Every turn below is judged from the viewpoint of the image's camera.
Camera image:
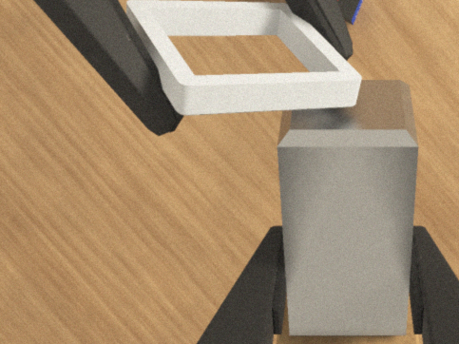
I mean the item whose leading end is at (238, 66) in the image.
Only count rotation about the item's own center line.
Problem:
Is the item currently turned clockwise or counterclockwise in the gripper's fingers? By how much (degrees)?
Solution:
Clockwise, 16°

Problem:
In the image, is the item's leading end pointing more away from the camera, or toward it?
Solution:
Away

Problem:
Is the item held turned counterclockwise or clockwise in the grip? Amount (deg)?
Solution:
Clockwise, 16°
